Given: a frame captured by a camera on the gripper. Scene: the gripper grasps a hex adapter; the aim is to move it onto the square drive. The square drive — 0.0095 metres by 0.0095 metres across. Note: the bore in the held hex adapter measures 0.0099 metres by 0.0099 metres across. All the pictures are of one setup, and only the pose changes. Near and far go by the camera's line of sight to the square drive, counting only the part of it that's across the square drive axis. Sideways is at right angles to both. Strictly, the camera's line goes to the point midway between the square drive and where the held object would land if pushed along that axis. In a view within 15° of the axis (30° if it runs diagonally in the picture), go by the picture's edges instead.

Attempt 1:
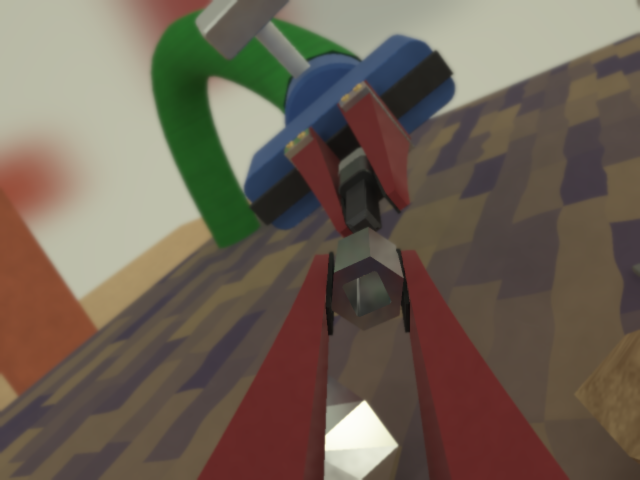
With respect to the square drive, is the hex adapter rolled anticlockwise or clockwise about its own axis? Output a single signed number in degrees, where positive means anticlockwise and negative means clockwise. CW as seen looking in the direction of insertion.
-13
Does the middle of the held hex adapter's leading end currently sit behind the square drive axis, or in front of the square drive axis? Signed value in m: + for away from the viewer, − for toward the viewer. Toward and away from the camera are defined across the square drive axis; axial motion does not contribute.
0.0001
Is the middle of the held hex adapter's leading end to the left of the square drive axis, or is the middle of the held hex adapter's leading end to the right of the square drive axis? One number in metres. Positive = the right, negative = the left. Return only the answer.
0.0000
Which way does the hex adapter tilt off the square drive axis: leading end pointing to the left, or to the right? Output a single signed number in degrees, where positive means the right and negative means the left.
0
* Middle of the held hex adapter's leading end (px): x=365, y=258

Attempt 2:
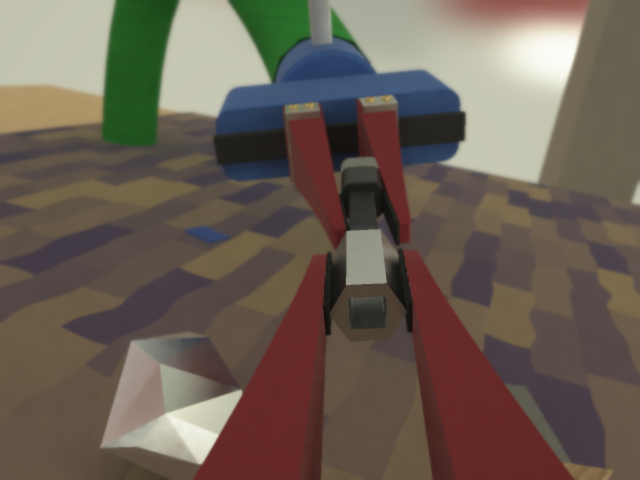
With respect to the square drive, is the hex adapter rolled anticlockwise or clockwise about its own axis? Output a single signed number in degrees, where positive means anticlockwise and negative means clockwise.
0
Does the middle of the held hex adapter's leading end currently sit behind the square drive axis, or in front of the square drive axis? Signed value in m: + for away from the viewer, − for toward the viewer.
0.0000
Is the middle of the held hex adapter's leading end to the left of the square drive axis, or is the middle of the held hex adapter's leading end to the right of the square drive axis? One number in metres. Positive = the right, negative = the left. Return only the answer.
0.0000
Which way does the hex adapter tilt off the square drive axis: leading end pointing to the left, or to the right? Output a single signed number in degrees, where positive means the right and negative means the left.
0
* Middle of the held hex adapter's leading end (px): x=364, y=255

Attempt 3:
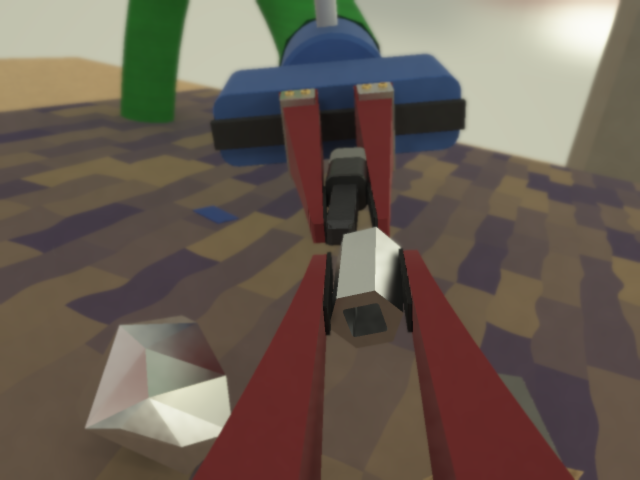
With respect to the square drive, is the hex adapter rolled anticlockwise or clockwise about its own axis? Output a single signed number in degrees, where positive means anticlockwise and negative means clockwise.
14
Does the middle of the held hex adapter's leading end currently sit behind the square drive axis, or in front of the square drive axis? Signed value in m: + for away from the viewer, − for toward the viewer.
0.0000
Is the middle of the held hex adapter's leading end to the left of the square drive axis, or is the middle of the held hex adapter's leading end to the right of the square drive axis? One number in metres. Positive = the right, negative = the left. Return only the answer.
0.0092
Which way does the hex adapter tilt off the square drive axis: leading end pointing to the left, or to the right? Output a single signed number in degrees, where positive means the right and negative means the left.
0
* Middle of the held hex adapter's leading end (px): x=367, y=253

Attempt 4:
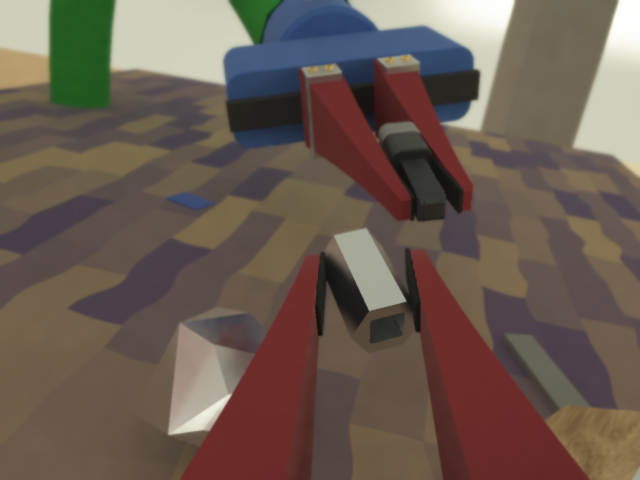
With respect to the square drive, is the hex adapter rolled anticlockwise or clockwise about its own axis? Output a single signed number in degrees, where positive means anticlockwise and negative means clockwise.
0
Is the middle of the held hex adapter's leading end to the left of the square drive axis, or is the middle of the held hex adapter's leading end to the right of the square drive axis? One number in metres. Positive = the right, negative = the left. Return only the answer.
-0.0291
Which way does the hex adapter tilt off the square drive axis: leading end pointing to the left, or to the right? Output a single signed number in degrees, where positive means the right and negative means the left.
-8
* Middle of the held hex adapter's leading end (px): x=350, y=252
